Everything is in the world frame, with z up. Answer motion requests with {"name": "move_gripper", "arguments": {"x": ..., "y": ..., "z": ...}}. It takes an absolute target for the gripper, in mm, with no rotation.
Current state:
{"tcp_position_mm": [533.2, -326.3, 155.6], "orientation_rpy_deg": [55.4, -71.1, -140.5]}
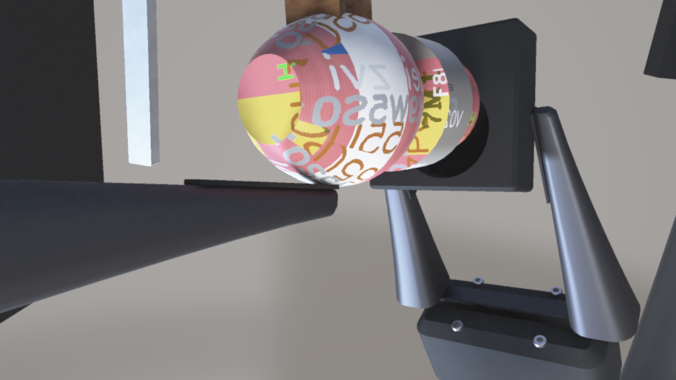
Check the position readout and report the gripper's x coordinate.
533.2
